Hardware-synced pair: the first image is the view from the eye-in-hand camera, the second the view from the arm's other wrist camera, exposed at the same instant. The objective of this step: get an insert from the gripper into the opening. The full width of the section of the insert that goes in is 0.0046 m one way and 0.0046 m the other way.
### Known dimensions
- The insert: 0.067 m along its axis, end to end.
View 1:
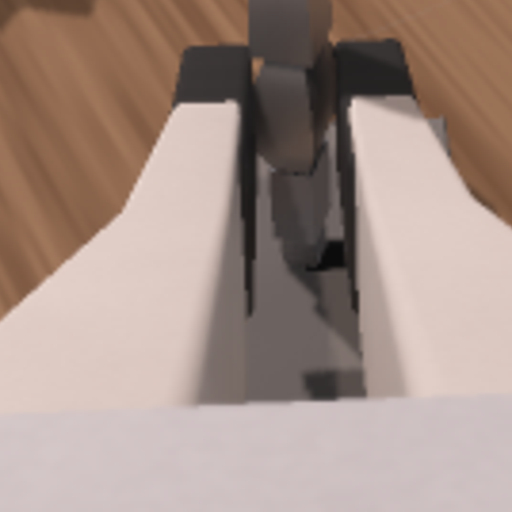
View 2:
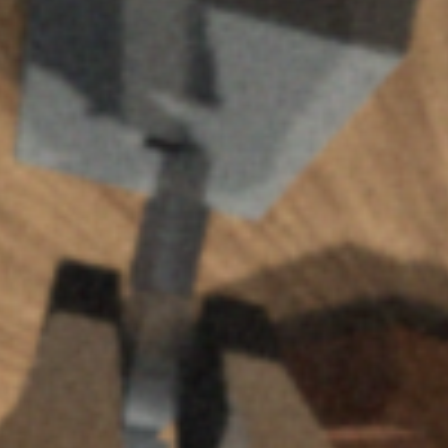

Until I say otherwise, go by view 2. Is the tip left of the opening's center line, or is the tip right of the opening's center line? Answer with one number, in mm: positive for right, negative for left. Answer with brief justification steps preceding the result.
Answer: Tip at (187, 155), opening at (165, 146)
Gap along the axis ≈ 0.4 mm
Pushed straight in, it lands at (188, 152)
Its miss has a component of 23.7 px right
Scale that way ≈ 8.38 px/mm
Offset = 23.7 / 8.38 = 2.8 mm
Final answer: 2.8
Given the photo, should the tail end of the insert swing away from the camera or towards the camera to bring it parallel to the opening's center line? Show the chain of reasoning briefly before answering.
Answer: If it were straight, the insert would be seen about 75° from end-on
It's seen about 80° from end-on
Its tail end leans 80 - 75 = 5° away from the camera, so its tip points towards the camera
Final answer: towards
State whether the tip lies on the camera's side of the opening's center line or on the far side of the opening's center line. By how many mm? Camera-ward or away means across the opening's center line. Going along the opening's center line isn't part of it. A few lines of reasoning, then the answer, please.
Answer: View 2: tip at (187, 155), opening at (165, 146)
View 1: tip at (304, 253), opening at (326, 254)
Let g be the gap along the axis, d the offset away from view 2's camera, and s the offset to the right in view 2
s ≈ 2.8 mm
In view 2 it looks 0.5 mm out along the axis: 0.96 g + 0.27 d = 0.5
In view 1 it looks 0.2 mm out along the axis: 0.66 g + 0.75 d - 0.08 s = 0.2
Solving: g = 0.5 mm, d = 0.1 mm
Final answer: far side, 0.1 mm
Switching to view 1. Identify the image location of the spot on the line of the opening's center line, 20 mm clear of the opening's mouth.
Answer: (324, 145)
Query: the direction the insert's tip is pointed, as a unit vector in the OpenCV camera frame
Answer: [0.02, 0.72, 0.69]
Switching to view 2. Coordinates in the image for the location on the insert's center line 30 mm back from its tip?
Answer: (136, 401)
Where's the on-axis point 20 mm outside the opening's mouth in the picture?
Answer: (129, 308)
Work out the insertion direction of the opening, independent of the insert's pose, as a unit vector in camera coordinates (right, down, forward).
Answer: [0.21, -0.98, 0.06]
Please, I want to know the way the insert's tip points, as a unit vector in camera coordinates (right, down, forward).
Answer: [0.21, -0.98, -0.03]
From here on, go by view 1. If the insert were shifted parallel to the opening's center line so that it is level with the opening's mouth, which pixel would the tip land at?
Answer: (304, 255)
